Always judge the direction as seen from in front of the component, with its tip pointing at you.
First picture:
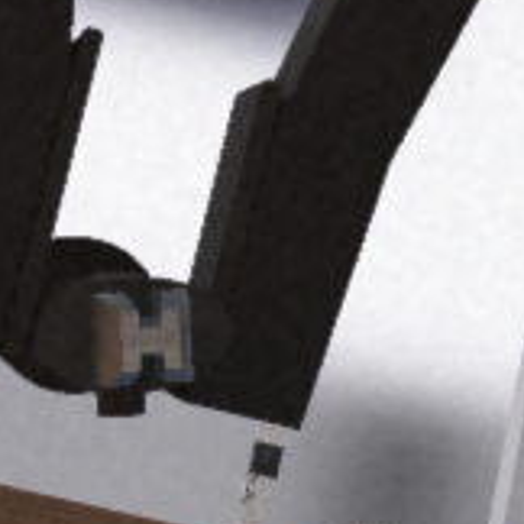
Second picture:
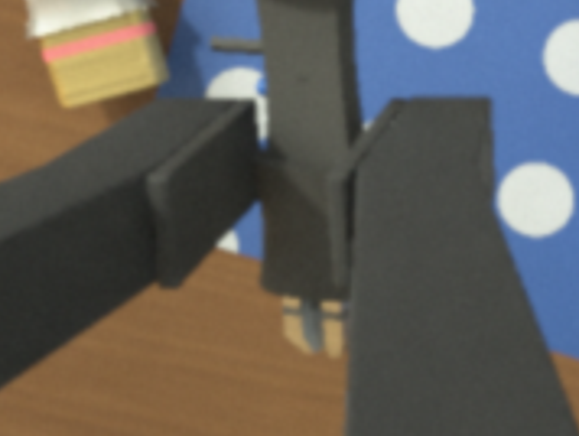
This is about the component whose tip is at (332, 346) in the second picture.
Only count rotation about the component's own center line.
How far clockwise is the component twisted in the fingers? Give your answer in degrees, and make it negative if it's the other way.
-17
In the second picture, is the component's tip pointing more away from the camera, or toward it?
Away
